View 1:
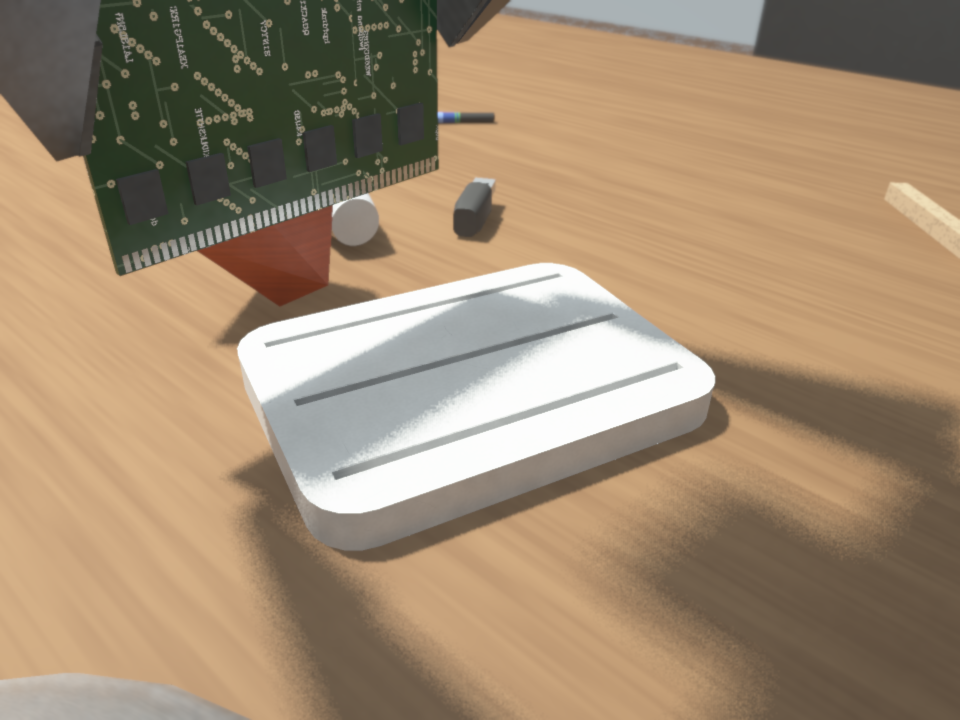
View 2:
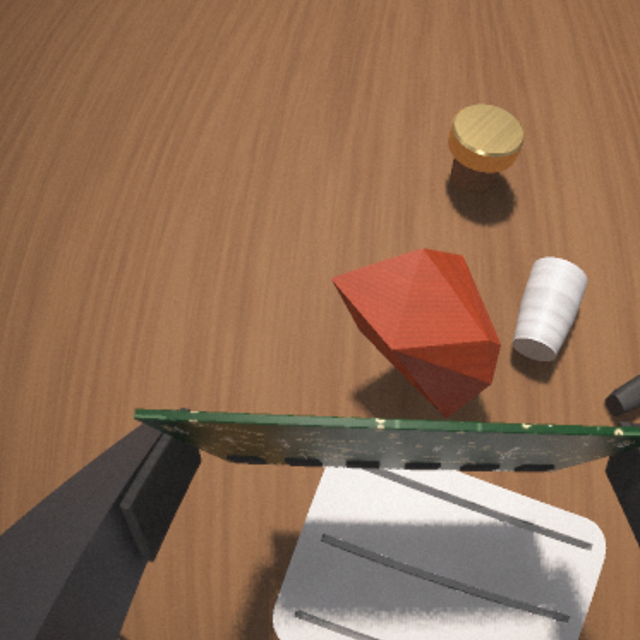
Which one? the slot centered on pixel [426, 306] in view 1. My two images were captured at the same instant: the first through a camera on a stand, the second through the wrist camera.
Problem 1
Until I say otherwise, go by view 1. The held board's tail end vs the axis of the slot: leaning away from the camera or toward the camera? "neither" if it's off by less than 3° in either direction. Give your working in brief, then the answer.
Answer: Leading end at (302, 214)
30 mm back along its center line: (286, 80)
If it were straight, that would be at (286, 80)
The difference has a component of 0.0 px toward the camera
At about 1.18 px/mm, that's 0.0 / 1.18 = 0.0 mm
Its tail end leans asin(0.0 / 30) = 0° that way
So: neither
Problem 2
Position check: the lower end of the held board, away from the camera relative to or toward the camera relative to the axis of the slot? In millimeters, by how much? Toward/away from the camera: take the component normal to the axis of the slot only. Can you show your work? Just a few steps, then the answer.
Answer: View 1: leading end at (302, 214), slot at (426, 306)
View 2: leading end at (393, 466), slot at (476, 508)
Let g be the gap along the axis, d the offset away from view 1's camera, and s the offset to the right in view 1
s ≈ -29.3 mm
In view 1 it looks 22.1 mm out along the axis: 0.87 g + 0.49 d + 0.04 s = 22.1
In view 2 it looks -13.0 mm across the axis (down is positive): -0.72 d + 0.7 s = -13.0
Solving: g = 32.6 mm, d = -10.4 mm
So: Toward, 10.4 mm
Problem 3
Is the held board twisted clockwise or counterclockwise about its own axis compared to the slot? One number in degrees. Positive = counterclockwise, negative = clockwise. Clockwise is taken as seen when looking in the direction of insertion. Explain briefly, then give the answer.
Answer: Across its leading end, its midline runs from (128, 272) to (431, 171)
Matched to the slot, that would run from (108, 247) to (462, 186)
So it's rolled about 19° counterclockwise
So: 19
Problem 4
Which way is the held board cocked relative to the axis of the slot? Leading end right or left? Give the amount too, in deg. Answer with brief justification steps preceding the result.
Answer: Leading end at (302, 214)
30 mm back along its center line: (286, 80)
If it were straight, that would be at (286, 80)
The difference has a component of 0.0 px right
At about 4.84 px/mm, that's 0.0 / 4.84 = 0.0 mm
Its tail end leans asin(0.0 / 30) = 0° that way
So: 0°
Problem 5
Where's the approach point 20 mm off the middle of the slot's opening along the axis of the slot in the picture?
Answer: (424, 239)
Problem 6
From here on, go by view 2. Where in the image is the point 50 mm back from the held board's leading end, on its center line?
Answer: (409, 436)
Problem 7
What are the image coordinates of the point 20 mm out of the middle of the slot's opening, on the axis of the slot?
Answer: (491, 506)
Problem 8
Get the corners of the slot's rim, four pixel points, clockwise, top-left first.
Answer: (355, 458), (590, 543), (588, 550), (353, 465)
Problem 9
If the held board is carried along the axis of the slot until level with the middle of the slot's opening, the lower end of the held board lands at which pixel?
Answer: (388, 476)
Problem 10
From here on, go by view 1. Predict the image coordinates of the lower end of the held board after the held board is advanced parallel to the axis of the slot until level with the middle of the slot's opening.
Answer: (317, 333)
